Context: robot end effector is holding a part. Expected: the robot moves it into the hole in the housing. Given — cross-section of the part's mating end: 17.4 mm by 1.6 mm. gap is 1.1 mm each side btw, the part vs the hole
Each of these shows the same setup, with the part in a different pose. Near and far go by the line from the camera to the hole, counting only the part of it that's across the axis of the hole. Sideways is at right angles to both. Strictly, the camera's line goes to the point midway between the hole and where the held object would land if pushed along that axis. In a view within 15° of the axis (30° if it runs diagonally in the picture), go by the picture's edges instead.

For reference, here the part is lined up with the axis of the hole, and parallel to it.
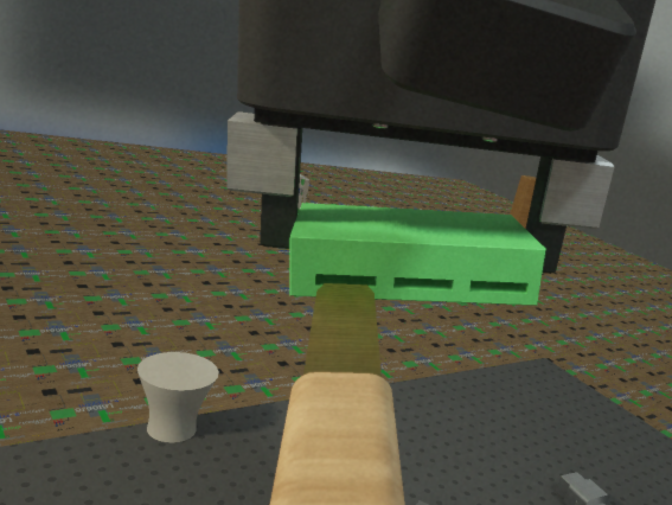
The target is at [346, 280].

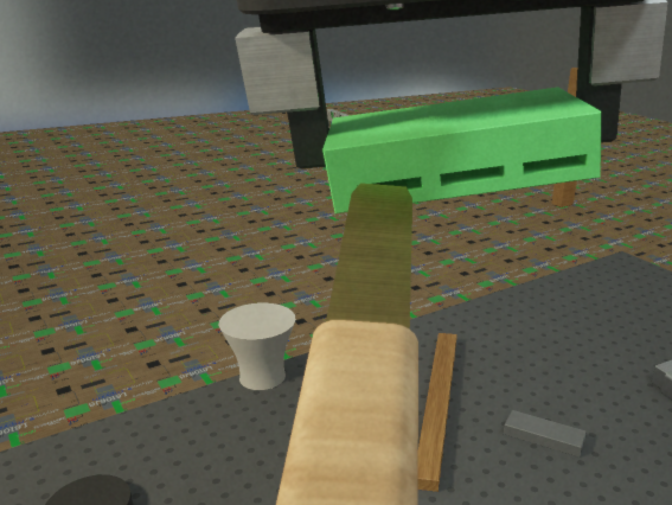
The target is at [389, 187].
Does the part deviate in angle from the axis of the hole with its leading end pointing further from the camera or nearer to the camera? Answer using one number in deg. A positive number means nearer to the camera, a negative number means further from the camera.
+9
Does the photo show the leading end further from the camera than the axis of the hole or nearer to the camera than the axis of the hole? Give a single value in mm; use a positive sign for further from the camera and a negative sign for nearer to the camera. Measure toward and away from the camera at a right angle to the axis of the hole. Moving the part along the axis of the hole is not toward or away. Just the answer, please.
-2.1
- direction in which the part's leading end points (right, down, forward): [0.00, -0.59, 0.81]

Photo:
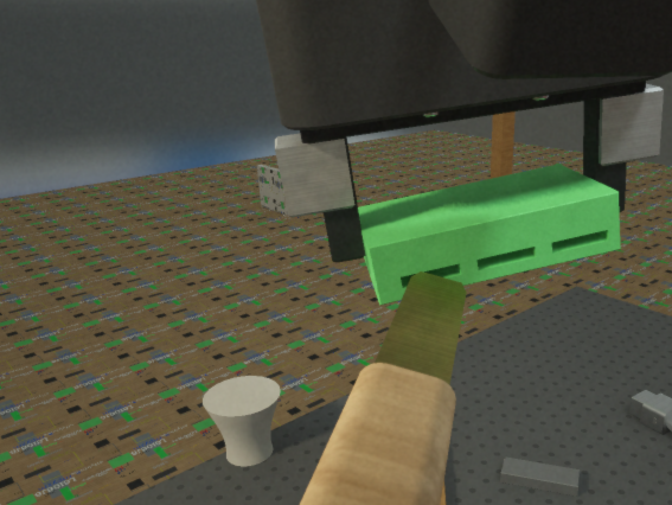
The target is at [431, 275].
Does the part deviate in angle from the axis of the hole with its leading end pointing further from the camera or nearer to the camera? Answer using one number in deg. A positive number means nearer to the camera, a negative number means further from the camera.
-10
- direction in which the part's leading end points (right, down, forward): [0.14, -0.38, 0.92]

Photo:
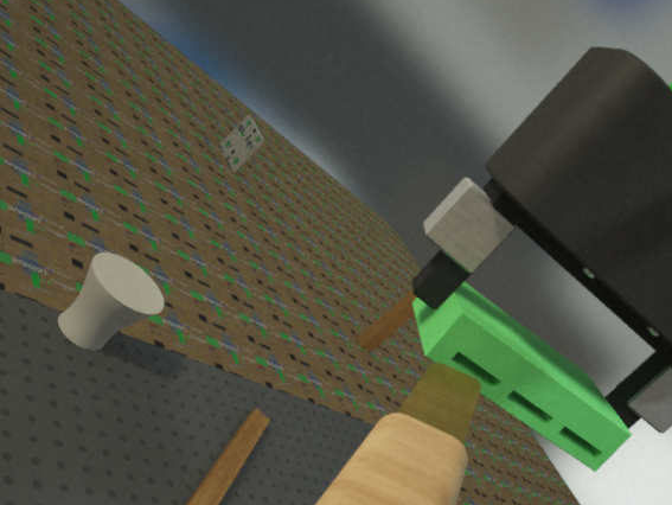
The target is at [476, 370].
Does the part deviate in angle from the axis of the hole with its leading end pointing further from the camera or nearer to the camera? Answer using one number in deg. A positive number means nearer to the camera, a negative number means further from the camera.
-18
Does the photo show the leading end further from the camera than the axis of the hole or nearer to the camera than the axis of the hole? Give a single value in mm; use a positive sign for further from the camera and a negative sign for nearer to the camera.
-7.1
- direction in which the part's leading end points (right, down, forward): [0.18, -0.13, 0.97]

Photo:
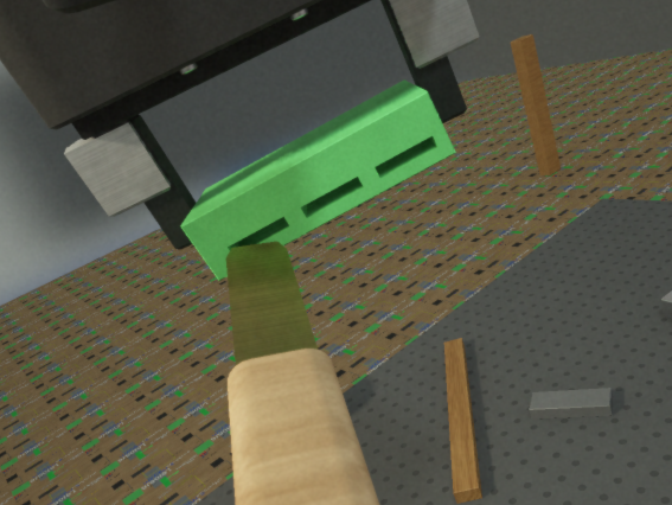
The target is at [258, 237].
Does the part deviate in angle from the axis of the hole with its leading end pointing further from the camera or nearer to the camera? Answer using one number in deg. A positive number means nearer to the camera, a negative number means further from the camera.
+2
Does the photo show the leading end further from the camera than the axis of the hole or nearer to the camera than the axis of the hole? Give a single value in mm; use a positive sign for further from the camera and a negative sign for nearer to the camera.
+2.1
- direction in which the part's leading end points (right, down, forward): [-0.29, -0.45, 0.84]

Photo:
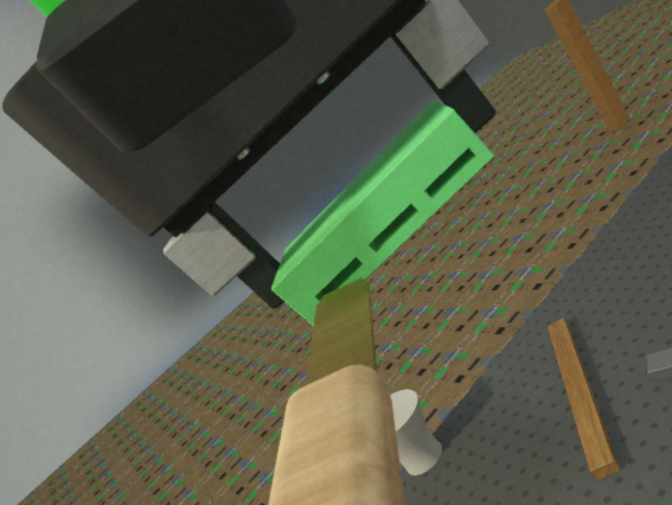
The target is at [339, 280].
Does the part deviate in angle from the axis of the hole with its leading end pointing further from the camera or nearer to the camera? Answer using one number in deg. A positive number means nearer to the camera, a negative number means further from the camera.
0
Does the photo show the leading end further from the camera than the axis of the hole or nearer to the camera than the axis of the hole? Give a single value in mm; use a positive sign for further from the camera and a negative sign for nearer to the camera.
-1.4
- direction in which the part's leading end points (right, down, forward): [-0.10, -0.35, 0.93]

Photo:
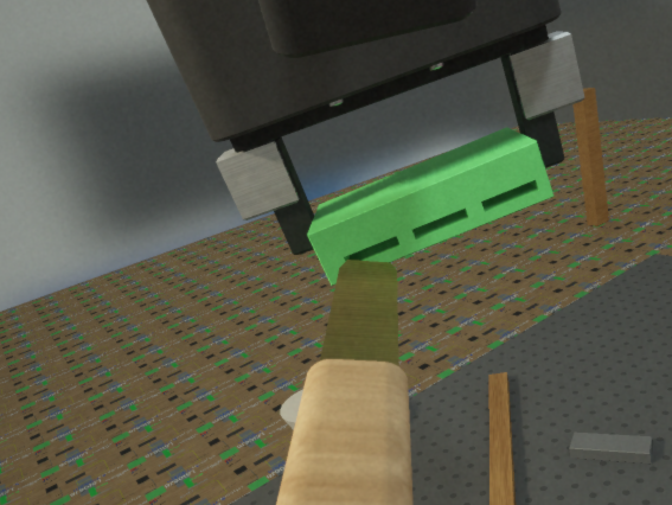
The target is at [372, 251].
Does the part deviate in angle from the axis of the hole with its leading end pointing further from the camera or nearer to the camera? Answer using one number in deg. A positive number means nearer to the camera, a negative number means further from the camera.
+4
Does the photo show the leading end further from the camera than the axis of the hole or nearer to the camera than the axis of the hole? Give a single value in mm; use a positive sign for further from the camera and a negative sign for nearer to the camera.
-2.3
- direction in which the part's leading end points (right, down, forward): [-0.04, -0.41, 0.91]

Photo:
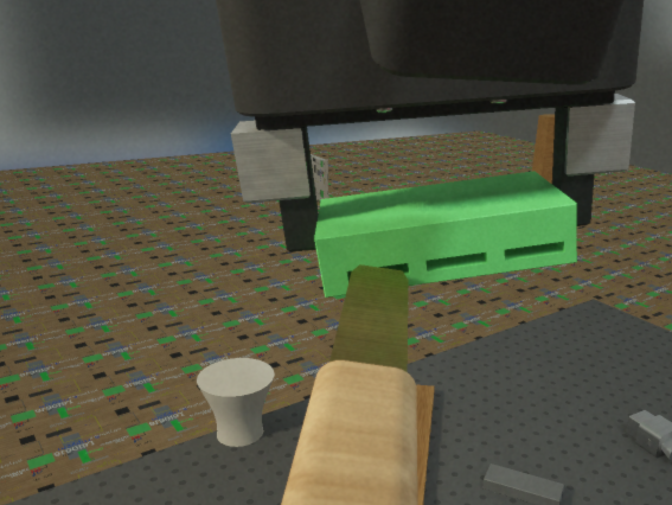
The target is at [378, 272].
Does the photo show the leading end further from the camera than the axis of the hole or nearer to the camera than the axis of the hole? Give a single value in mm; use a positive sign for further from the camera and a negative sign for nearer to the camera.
-1.7
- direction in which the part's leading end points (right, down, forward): [-0.01, -0.40, 0.92]
